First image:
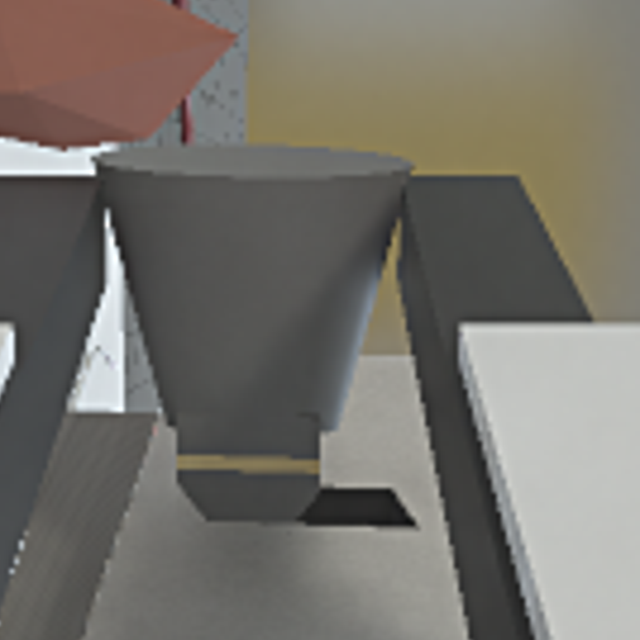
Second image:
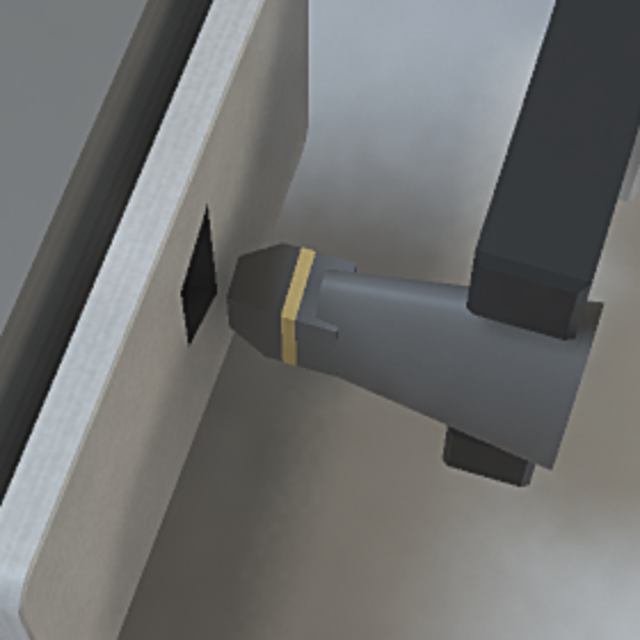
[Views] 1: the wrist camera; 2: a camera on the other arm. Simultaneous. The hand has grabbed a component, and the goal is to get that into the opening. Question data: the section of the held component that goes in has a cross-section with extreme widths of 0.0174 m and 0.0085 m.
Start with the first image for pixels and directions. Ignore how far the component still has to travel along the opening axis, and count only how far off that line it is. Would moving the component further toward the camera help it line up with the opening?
No
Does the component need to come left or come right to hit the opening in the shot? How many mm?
Right, 11.3 mm
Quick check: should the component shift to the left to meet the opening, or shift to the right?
It should shift to the right.
